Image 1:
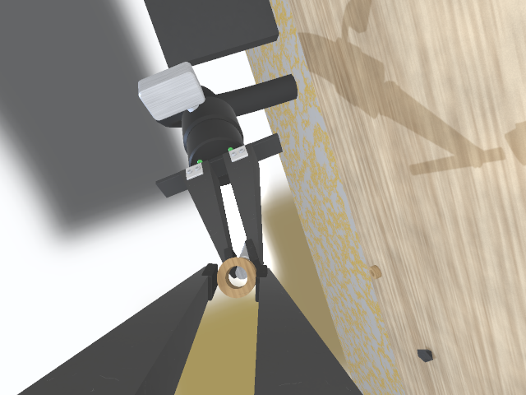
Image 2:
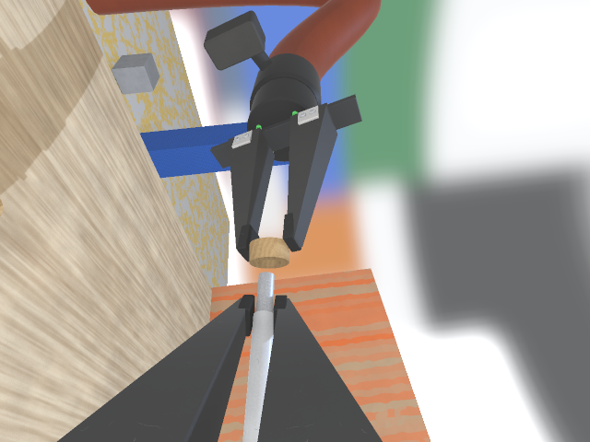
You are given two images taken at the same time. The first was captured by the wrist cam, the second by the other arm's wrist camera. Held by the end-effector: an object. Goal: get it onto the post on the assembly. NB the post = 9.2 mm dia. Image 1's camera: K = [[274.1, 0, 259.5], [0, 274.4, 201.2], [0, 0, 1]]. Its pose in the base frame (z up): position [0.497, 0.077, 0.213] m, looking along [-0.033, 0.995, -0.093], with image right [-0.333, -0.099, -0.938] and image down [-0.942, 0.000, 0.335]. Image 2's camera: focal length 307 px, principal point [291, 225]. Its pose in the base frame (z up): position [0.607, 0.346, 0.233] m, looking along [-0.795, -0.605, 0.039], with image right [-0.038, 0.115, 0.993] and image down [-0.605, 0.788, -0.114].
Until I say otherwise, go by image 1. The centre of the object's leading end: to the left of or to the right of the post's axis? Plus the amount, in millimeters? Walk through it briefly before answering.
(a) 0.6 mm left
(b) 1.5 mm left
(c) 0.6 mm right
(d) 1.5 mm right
Leading end at [239, 275], post at [242, 272]
Gap along the axis ≈ 7.8 mm
Pushed straight on, it lands at [240, 272]
Its miss has a component of 2.3 px left
Scale that way ≈ 1.49 px/mm
Offset = 2.3 / 1.49 = 1.5 mm
Answer: b
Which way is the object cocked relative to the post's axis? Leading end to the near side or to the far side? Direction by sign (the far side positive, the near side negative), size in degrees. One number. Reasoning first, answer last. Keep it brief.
Leading end at [239, 275]
10 mm back along its center line: [236, 277]
If it were straight, that would be at [237, 281]
The difference has a component of 3.3 px to the near side
At about 1.63 px/mm, that's 3.3 / 1.63 = 2.0 mm
Its tail end leans asin(2.0 / 10) = 12° that way, so its leading end points to the far side
Answer: 12
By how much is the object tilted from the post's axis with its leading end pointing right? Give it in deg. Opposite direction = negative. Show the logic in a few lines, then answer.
Leading end at [239, 275]
10 mm back along its center line: [236, 277]
If it were straight, that would be at [237, 281]
The difference has a component of 1.8 px left
At about 1.65 px/mm, that's 1.8 / 1.65 = 1.1 mm
Its tail end leans asin(1.1 / 10) = 6° that way, so its leading end points right
Answer: 6
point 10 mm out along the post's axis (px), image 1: [241, 277]
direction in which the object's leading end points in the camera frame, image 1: [0.06, 0.19, 0.98]
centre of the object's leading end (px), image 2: [269, 263]
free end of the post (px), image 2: [266, 275]
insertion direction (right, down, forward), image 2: [-0.01, 0.80, -0.61]
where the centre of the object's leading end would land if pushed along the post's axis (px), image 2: [268, 274]
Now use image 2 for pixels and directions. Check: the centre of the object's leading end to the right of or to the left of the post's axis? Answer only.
right
